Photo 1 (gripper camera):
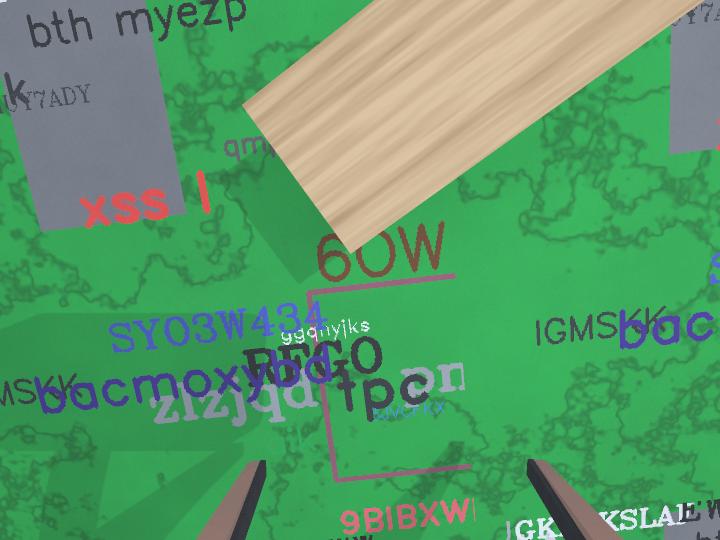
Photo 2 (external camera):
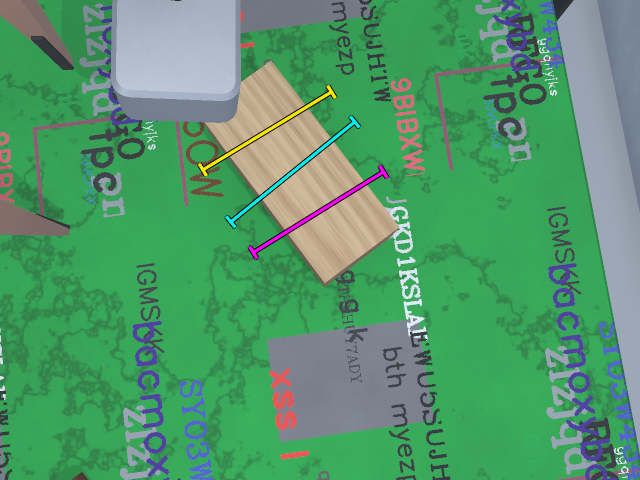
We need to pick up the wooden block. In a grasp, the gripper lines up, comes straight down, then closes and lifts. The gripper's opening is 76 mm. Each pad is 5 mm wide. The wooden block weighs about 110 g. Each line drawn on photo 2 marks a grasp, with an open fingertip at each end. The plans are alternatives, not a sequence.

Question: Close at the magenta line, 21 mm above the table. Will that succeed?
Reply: Yes

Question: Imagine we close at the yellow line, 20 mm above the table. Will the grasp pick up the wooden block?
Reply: Yes
